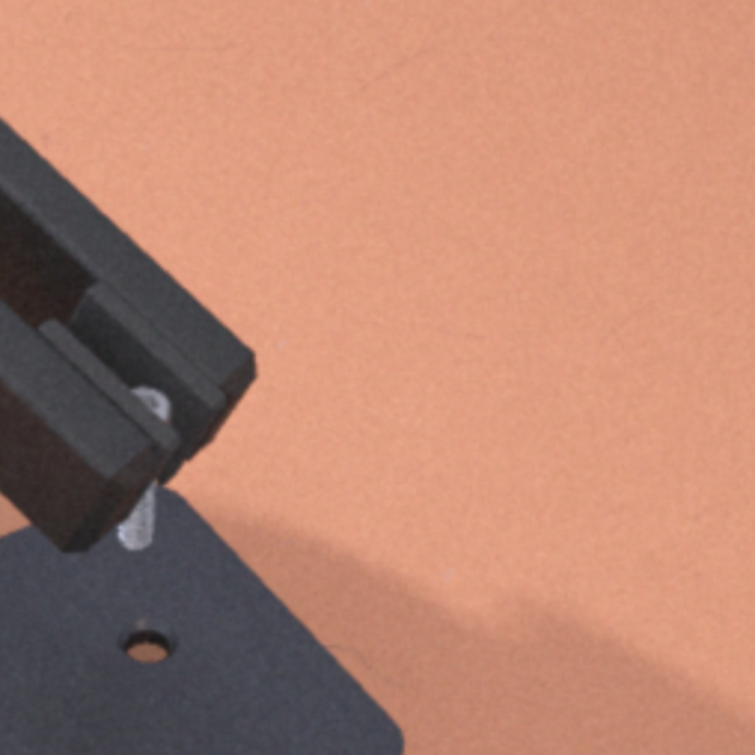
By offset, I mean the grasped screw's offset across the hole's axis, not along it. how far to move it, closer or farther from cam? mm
closer, 1.2 mm
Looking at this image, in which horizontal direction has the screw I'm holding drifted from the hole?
To the left.
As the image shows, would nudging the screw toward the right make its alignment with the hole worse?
No
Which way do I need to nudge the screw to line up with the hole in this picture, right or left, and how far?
Right, 1.7 mm
